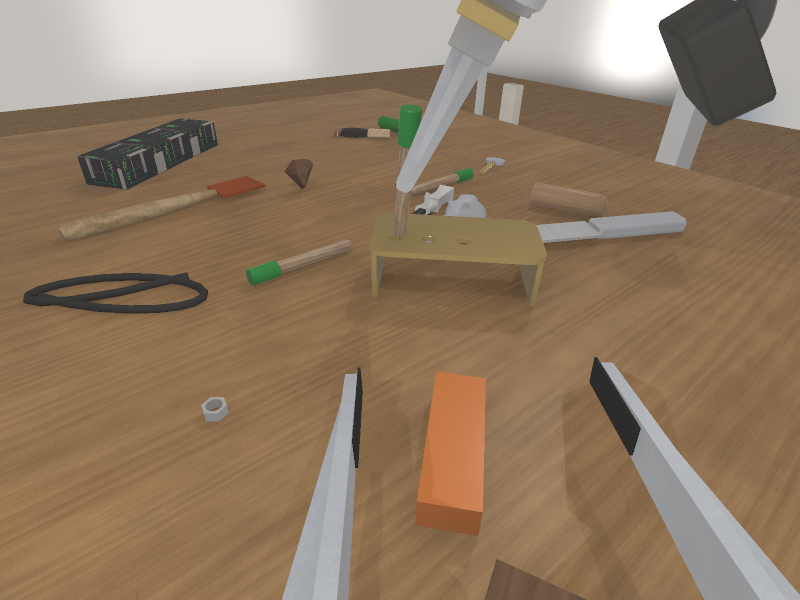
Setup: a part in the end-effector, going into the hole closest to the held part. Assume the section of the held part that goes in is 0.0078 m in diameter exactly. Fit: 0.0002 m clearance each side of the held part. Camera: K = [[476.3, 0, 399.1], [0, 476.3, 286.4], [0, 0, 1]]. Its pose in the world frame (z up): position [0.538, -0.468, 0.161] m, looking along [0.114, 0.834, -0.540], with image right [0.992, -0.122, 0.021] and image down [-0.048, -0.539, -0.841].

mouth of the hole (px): (395, 237)
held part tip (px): (399, 235)
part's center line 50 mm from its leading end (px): (406, 155)
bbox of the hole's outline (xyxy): [388, 234, 402, 240]
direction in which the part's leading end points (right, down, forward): [-0.08, 0.77, 0.63]
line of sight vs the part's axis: 56.7°
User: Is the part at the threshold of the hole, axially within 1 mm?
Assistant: yes
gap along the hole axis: 1 mm
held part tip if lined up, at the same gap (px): (395, 236)
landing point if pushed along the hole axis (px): (399, 236)
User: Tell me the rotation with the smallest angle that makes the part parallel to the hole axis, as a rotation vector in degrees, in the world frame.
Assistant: [-7, -3, 0]
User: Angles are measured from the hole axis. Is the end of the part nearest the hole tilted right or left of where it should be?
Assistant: left
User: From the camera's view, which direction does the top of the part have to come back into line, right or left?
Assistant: Left
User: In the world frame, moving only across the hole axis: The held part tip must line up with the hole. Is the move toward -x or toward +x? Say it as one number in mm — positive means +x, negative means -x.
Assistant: -3
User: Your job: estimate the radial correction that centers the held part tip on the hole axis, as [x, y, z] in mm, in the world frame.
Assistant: [-2.5, -0.9, 0.0]
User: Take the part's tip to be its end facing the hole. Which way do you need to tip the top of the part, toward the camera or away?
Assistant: away
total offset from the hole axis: 3 mm
